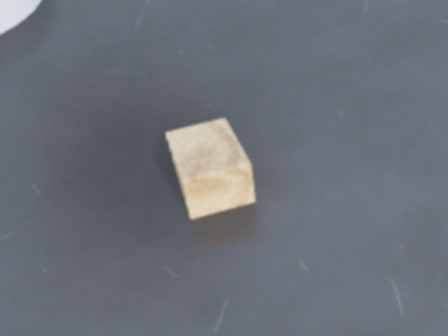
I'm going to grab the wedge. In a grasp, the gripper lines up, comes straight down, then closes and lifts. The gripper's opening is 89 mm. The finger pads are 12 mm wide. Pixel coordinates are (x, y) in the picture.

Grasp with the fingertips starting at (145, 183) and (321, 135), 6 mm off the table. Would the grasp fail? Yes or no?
No
